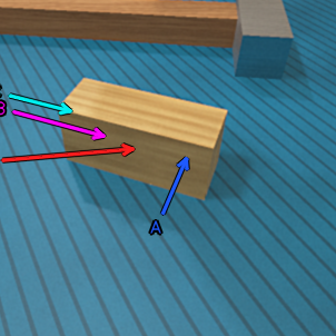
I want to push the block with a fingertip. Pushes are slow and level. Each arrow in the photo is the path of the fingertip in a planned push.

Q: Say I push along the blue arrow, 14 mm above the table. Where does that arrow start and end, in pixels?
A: From (162, 213) to (186, 159)

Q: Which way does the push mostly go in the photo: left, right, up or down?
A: up

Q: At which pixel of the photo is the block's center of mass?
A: (141, 136)

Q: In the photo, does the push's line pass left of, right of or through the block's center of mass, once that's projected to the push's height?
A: Right of it

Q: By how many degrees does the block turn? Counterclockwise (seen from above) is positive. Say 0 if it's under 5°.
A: 25
